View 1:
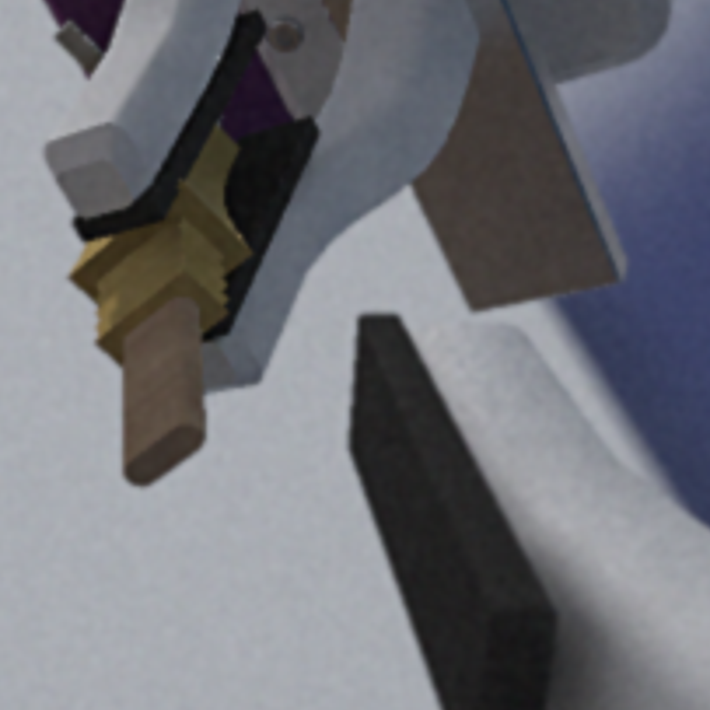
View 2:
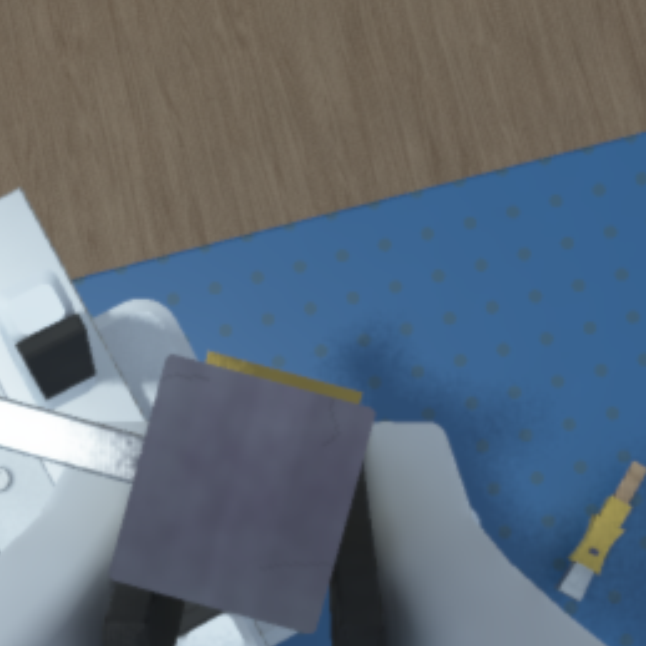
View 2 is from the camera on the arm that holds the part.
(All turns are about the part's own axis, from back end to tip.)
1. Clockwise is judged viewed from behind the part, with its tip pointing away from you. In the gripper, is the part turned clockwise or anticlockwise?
Clockwise
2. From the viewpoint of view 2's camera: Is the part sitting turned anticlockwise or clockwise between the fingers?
Clockwise
